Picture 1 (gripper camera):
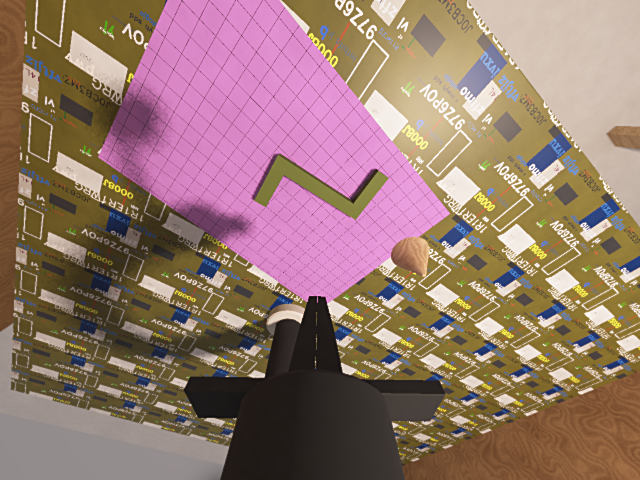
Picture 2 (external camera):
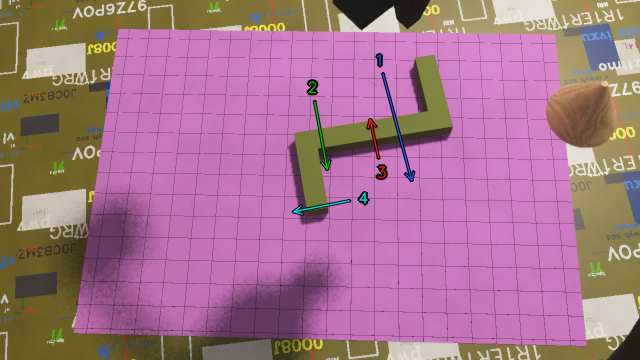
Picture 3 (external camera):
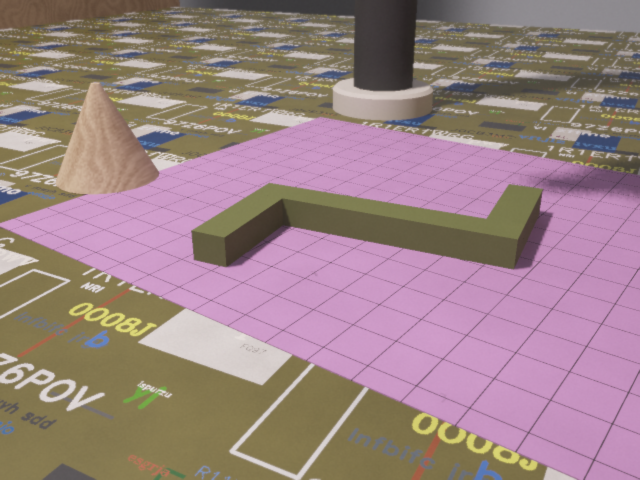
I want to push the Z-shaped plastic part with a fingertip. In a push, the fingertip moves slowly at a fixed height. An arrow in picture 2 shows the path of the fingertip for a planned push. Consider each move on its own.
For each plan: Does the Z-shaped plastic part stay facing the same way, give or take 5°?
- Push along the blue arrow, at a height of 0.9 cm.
No.
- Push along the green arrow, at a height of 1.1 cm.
No.
